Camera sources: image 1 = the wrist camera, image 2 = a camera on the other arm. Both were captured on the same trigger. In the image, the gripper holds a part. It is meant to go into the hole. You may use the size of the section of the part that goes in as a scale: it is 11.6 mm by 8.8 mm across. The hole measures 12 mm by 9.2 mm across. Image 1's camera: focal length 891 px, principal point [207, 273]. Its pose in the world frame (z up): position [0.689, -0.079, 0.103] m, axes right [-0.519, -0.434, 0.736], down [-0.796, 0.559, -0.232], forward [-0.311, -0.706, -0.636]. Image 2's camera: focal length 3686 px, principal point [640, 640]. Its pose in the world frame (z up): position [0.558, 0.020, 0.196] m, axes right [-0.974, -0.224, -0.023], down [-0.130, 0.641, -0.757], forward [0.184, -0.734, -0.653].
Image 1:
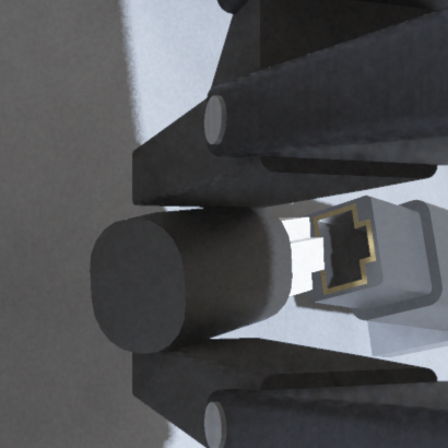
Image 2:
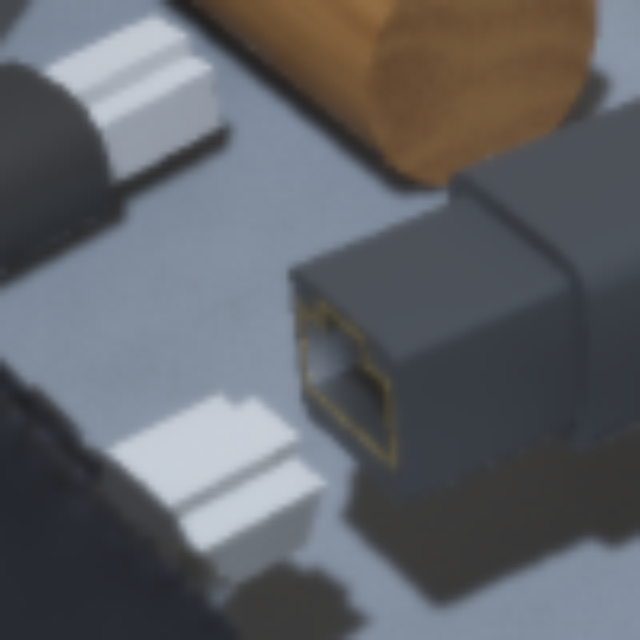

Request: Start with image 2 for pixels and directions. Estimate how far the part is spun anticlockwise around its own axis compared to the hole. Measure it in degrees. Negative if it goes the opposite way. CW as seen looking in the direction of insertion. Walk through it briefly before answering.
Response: Across its tip, its midline runs from [213, 424] to [318, 513]
Matched to the hole, that would run from [211, 438] to [320, 498]
So it's rolled about 14° clockwise
Final answer: -14

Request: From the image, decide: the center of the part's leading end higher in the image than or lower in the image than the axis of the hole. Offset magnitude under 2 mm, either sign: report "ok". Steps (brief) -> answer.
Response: Tip at [265, 468], hole at [347, 385]
Gap along the axis ≈ 8.2 mm
Pushed straight in, it lands at [356, 429]
Its miss has a component of 43.6 px toward the bottom of the picture
Scale that way ≈ 13.0 px/mm
Offset = 43.6 / 13.0 = 3.4 mm
Final answer: Lower

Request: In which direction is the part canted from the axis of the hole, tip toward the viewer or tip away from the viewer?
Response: Away

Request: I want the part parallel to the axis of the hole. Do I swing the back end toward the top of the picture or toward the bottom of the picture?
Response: Up

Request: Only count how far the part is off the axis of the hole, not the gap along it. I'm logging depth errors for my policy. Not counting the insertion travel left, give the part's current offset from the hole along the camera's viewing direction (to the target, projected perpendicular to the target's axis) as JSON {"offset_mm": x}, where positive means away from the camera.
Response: {"offset_mm": 1.9}
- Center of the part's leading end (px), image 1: [292, 253]
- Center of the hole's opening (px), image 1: [339, 249]
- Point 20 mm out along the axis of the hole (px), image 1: [264, 232]
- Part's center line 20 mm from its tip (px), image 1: [232, 266]
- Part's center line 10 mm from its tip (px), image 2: [171, 518]
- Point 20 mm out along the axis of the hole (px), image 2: [120, 483]
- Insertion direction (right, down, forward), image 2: [0.81, -0.39, 0.43]
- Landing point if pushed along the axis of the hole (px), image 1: [321, 259]

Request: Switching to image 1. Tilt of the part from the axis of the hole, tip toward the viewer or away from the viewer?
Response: Away

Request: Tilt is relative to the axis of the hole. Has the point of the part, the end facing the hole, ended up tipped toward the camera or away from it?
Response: Away from it
